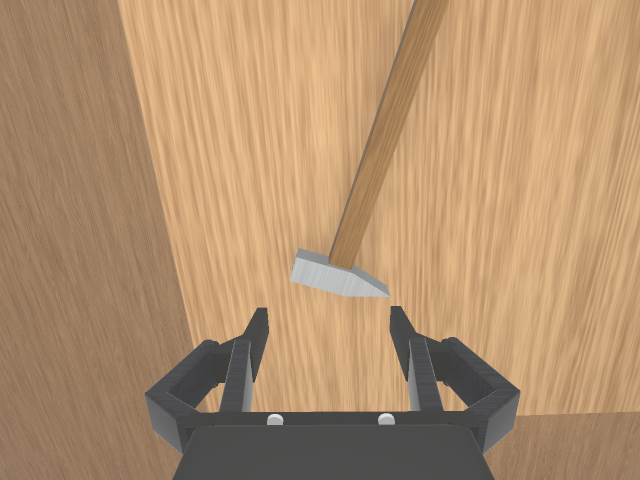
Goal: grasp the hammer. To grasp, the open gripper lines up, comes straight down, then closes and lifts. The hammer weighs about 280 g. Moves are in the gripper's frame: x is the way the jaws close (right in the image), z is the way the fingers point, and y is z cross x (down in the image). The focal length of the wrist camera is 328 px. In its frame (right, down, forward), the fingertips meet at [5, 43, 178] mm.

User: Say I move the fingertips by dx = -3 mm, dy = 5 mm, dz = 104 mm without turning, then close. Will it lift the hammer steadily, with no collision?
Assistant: Yes.

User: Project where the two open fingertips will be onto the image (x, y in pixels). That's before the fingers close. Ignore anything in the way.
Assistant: [285, 257] and [362, 256]

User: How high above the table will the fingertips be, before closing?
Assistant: 5 mm

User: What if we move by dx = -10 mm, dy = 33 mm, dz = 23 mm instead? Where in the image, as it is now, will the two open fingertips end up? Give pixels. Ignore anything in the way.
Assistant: [262, 345] and [365, 344]

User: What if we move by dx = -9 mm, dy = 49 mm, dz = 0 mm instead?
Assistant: [258, 392] and [370, 392]
